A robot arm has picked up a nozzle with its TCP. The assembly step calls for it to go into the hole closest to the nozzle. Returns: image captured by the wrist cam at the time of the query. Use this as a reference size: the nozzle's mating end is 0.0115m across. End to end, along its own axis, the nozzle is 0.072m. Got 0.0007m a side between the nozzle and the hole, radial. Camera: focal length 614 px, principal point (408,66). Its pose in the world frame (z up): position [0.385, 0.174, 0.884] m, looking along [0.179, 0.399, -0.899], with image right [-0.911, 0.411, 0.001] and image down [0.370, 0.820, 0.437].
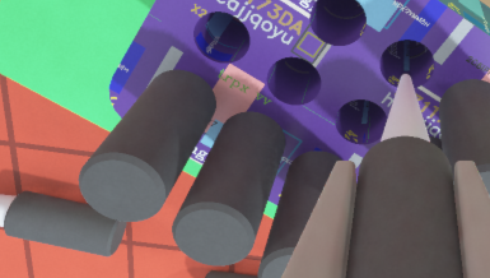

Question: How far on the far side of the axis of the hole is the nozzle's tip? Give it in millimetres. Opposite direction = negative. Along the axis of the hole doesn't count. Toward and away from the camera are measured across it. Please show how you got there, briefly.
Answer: Tip at (405,78), hole at (407,64)
Gap along the axis ≈ 5.8 mm
Pushed straight in, it lands at (405,67)
Its miss has a component of 2.3 px further from the camera
Scale that way ≈ 3.86 px/mm
Offset = 2.3 / 3.86 = 0.6 mm
=> 0.6
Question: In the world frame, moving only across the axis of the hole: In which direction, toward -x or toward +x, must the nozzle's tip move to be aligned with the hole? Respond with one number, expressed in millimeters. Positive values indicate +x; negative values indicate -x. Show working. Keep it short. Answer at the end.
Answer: Move to the right ≈ 0.3 mm, along [-0.91, 0.42, 0.00]
Move further from the camera ≈ -0.6 mm, along [0.42, 0.91, 0.00]
x: 0.3 × -0.91 + -0.6 × 0.42 = -0.5 mm
=> -0.5
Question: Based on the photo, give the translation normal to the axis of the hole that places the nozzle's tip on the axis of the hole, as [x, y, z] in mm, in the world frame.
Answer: [-0.5, -0.4, 0.0]
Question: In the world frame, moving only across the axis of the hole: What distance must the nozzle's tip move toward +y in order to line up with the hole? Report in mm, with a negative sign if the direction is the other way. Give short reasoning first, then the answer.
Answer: Move to the right ≈ 0.3 mm, along [-0.91, 0.42, 0.00]
Move further from the camera ≈ -0.6 mm, along [0.42, 0.91, 0.00]
y: 0.3 × 0.42 + -0.6 × 0.91 = -0.4 mm
=> -0.4
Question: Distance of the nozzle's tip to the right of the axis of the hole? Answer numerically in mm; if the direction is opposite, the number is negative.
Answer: -0.3
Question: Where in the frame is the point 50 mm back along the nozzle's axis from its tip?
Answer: (404,228)
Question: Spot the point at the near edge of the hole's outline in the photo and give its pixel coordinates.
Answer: (407,39)
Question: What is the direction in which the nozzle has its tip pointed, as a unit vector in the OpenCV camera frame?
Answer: [0.00, -0.44, 0.90]
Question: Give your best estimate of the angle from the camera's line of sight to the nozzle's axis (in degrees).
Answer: 27°
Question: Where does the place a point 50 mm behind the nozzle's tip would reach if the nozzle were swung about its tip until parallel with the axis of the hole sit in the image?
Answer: (404,228)
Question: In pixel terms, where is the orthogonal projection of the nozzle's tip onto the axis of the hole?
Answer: (407,76)
